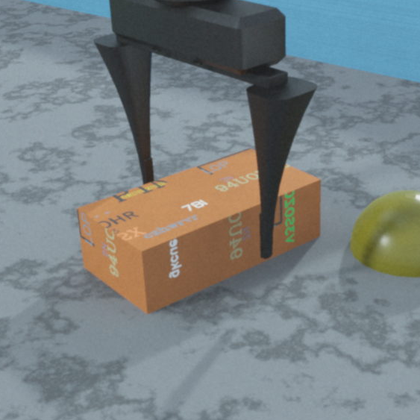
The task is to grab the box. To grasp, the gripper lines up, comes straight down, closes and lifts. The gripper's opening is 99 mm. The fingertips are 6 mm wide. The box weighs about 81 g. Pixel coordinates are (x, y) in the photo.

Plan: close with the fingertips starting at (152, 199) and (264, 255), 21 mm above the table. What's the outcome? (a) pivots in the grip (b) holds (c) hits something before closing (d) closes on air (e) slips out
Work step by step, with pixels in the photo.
Way in: clear.
The fingers overlap it by 18 mm from their tips.
Width at the pads: 65 mm
Once gripped, the pads press on it head-on.
Weight: about 81 g
Center of mass: (203, 222), 4 mm horizontally from the middle of where it's gripped
The pads can hold that.
Answer: b
